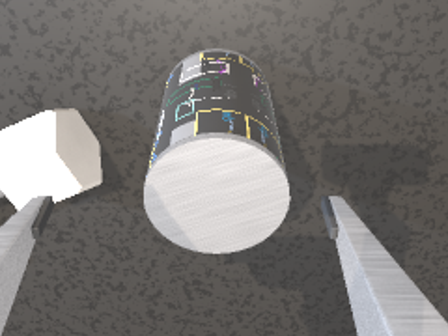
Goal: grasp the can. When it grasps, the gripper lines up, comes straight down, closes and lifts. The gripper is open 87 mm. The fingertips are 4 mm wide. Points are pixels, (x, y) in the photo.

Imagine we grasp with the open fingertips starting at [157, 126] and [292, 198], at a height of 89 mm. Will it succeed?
Yes
